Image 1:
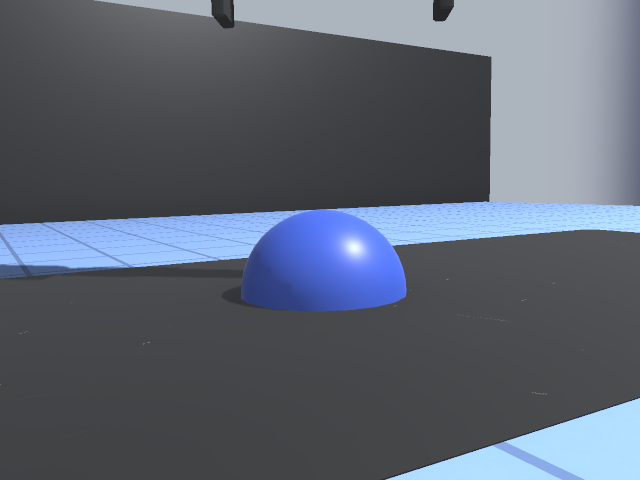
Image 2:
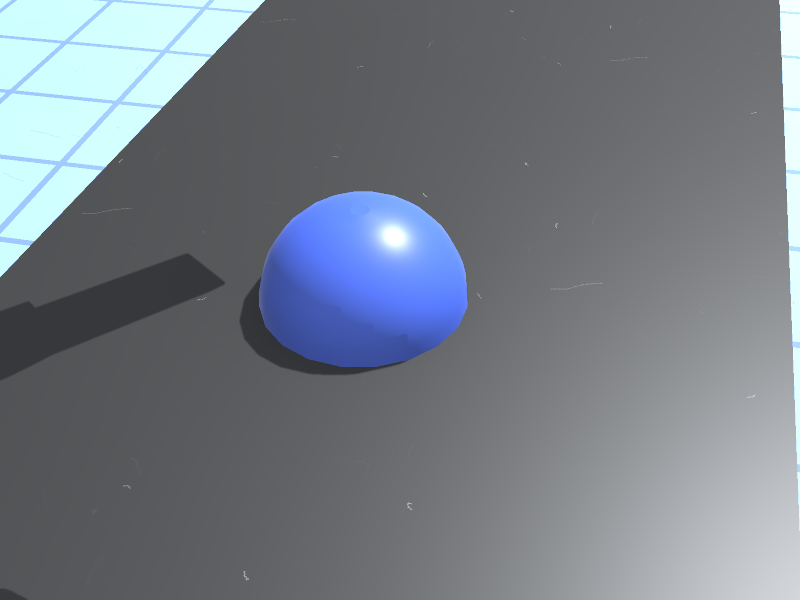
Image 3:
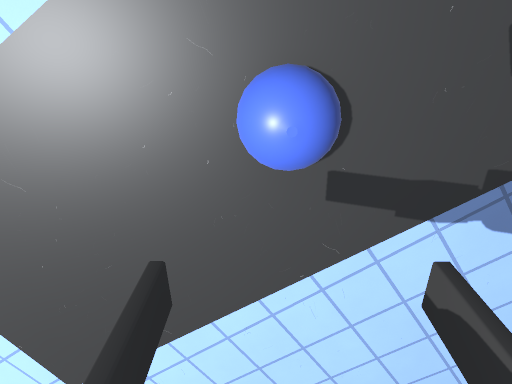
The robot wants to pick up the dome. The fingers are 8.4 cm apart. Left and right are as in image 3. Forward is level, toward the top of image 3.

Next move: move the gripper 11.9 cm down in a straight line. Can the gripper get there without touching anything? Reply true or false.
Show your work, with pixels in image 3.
Path of the gripper's tip: (296, 283) to (279, 162)
Height above the table: 10.7 cm to -1.2 cm
After 10.7 cm, a finger hits the table at (349, 155).
Answer: false
